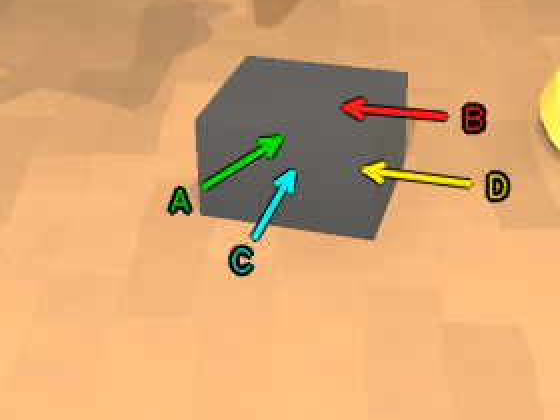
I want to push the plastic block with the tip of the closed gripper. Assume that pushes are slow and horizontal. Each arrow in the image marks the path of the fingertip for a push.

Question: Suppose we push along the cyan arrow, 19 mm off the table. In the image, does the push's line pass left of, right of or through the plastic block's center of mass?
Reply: Through it

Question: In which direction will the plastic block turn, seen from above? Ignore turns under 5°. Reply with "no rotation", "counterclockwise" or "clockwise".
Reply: no rotation
